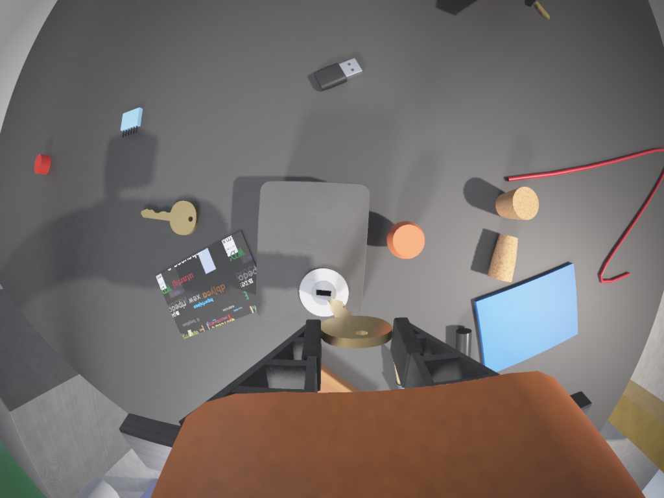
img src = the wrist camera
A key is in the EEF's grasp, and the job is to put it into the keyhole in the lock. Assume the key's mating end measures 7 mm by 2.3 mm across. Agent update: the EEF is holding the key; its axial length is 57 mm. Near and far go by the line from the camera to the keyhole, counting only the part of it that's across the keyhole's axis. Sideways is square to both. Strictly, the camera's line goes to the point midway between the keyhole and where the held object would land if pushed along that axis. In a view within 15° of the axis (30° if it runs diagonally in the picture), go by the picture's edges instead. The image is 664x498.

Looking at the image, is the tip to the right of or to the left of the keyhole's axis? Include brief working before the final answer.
Tip at x=333, y=301, keyhole at x=323, y=292
Gap along the axis ≈ 3.1 mm
Pushed straight in, it lands at x=334, y=299
Its miss has a component of 12.4 px to the right
Scale that way ≈ 1.97 px/mm
Offset = 12.4 / 1.97 = 6.3 mm
=> Right

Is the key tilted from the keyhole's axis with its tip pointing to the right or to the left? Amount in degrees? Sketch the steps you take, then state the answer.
Tip at x=333, y=301
50 mm back along its center line: x=359, y=335
If it were straight, that would be at x=317, y=339
The difference has a component of 35.7 px to the right
At about 3.01 px/mm, that's 35.7 / 3.01 = 11.9 mm
Its rear end leans asin(11.9 / 50) = 14° that way, so its tip points to the left
=> 14 degrees left

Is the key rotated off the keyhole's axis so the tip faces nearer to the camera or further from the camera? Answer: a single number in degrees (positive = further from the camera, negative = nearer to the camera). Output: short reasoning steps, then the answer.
Tip at x=333, y=301
50 mm back along its center line: x=359, y=335
If it were straight, that would be at x=317, y=339
The difference has a component of 19.7 px nearer to the camera
At about 2.79 px/mm, that's 19.7 / 2.79 = 7.1 mm
Its rear end leans asin(7.1 / 50) = 8° that way, so its tip points further from the camera
=> +8
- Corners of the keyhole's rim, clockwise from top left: x=316, y=289, x=331, y=290, x=330, y=296, x=316, y=295
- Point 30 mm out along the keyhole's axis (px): x=313, y=309
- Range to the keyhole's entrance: 14.5 cm
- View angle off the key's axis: 17 degrees
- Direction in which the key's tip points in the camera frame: [-0.17, -0.07, 0.98]
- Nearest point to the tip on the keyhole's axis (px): x=322, y=294
